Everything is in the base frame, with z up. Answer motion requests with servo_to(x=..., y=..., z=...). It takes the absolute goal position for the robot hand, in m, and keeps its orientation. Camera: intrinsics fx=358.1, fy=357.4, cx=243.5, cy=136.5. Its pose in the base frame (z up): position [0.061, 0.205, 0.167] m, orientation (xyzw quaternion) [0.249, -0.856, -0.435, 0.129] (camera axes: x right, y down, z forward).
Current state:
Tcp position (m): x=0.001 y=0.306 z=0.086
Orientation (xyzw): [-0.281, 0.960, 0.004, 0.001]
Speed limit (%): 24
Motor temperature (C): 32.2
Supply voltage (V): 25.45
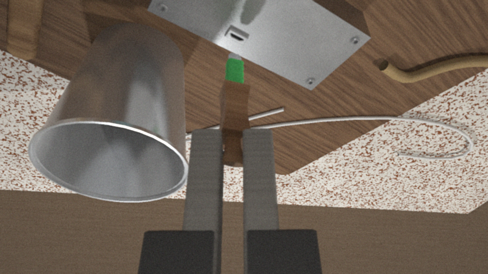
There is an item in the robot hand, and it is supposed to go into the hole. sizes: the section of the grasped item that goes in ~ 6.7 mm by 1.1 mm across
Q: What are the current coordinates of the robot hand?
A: x=0.001 y=0.306 z=0.086

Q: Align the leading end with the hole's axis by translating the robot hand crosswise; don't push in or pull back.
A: servo_to(x=0.002, y=0.302, z=0.086)
